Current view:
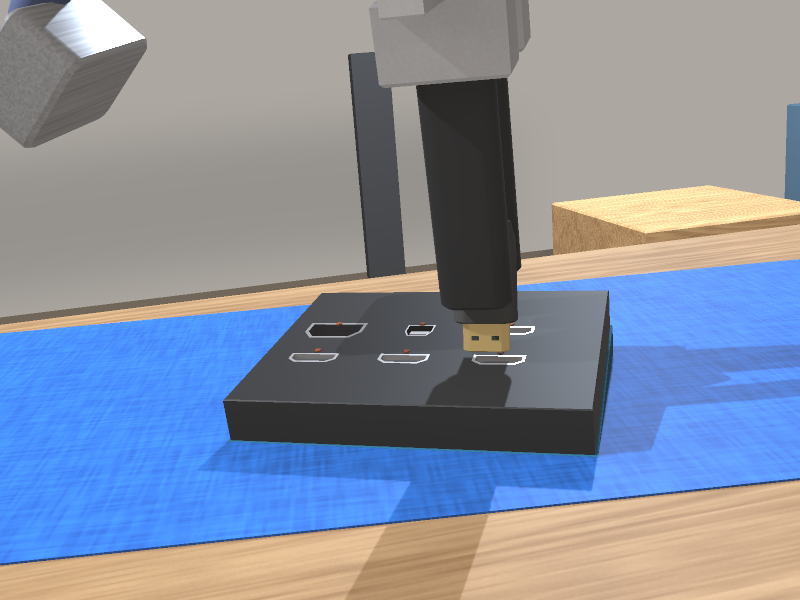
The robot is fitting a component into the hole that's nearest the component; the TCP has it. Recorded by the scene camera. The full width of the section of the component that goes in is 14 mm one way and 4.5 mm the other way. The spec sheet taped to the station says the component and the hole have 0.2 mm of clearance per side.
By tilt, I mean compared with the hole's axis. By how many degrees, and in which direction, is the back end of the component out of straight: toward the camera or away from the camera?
13°, away from the camera
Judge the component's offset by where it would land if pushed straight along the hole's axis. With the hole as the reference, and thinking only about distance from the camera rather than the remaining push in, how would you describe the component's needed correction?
Closer to the camera
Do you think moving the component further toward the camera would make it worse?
No
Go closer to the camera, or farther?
Closer.
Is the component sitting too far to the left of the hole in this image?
Yes
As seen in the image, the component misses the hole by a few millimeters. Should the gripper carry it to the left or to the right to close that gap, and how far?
To the right, 3 mm
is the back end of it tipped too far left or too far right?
right
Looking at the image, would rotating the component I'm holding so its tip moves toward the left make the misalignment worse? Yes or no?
Yes
